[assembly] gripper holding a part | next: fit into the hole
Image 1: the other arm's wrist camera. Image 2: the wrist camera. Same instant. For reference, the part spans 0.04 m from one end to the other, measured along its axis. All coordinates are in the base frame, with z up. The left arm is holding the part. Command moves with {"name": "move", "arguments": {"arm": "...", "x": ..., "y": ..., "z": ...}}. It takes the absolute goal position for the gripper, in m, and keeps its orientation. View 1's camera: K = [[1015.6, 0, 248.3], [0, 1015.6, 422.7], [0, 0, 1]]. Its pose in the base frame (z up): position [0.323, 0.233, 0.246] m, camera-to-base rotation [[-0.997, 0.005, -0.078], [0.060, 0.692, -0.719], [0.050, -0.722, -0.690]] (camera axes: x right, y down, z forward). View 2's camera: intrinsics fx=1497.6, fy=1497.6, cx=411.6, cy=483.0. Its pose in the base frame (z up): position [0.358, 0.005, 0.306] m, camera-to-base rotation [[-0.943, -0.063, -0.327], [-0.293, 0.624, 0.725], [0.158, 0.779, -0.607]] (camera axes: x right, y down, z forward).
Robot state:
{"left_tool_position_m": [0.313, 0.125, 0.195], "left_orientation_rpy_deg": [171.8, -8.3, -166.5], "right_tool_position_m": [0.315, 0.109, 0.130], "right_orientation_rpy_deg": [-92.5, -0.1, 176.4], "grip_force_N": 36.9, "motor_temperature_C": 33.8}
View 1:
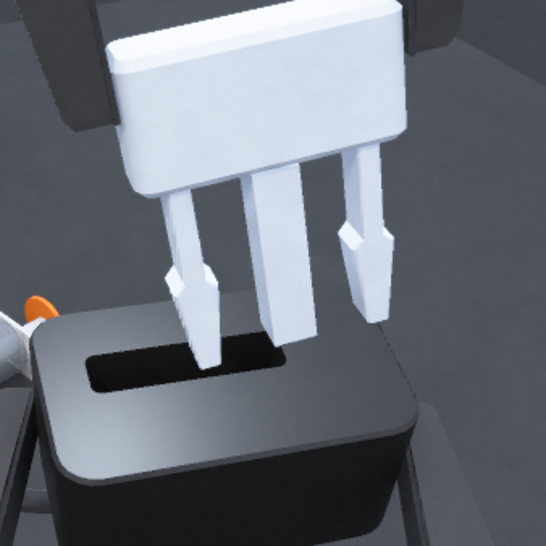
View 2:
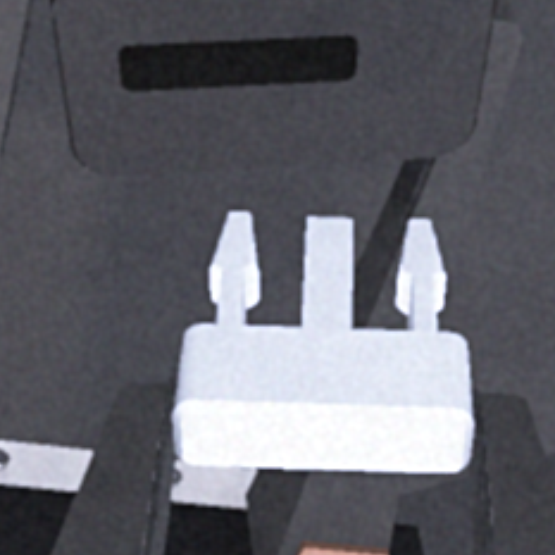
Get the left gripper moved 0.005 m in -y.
{"name": "move", "arguments": {"arm": "left", "x": 0.313, "y": 0.120, "z": 0.195}}
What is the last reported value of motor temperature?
33.8 C
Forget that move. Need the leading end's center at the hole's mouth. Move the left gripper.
{"name": "move", "arguments": {"arm": "left", "x": 0.326, "y": 0.112, "z": 0.179}}
